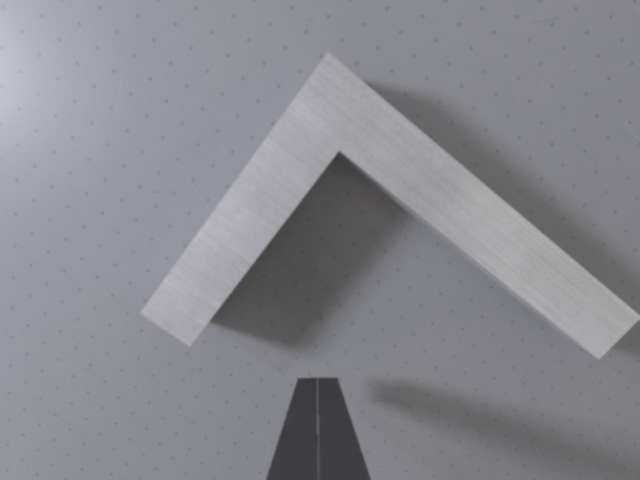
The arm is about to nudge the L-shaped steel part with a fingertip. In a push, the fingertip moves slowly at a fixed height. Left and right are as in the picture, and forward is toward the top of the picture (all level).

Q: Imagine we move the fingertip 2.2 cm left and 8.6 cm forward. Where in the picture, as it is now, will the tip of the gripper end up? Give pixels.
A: (248, 138)

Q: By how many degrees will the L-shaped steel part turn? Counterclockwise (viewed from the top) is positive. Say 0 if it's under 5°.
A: -26
